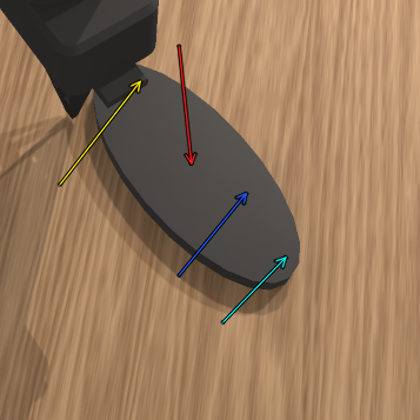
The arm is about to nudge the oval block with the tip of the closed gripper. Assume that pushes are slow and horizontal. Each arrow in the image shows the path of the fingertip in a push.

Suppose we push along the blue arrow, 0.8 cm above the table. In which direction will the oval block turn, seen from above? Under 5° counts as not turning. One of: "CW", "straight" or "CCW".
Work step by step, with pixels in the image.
The push goes from (178, 275) to (246, 193).
In the image, it goes mostly up.
The center of mass is at (192, 171).
The push's line passes right of the center of mass.
Pushing up, right of the center of mass, turns it counterclockwise.
Answer: CCW
